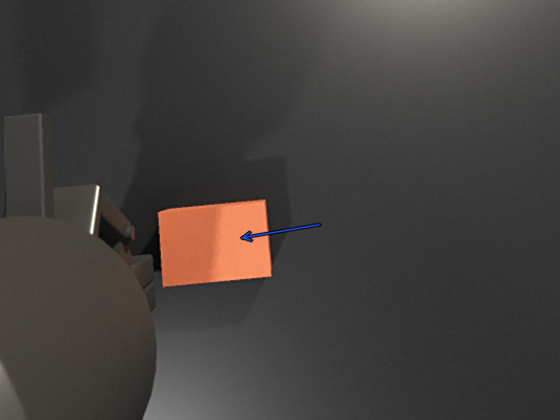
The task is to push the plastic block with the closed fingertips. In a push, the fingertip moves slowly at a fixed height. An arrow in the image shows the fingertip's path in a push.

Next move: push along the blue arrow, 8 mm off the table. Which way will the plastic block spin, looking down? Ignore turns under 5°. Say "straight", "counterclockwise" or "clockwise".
straight
